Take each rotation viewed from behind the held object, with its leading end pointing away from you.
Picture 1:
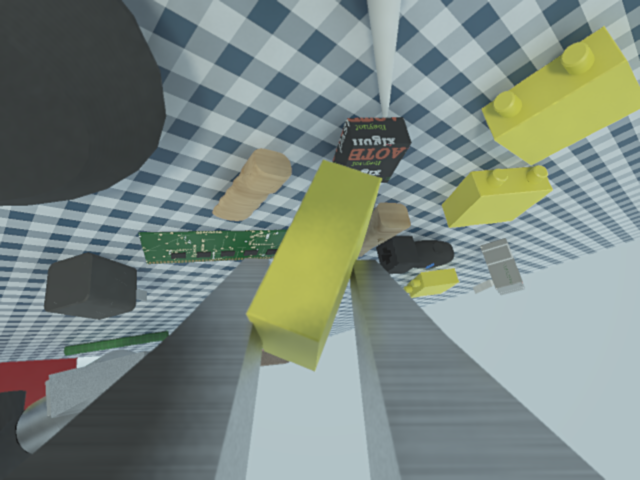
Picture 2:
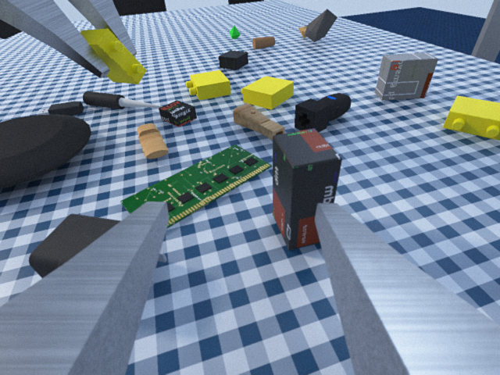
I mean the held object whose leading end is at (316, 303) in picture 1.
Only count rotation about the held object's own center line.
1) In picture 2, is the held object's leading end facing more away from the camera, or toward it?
Toward
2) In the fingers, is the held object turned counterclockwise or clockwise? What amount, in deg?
Clockwise, 21°
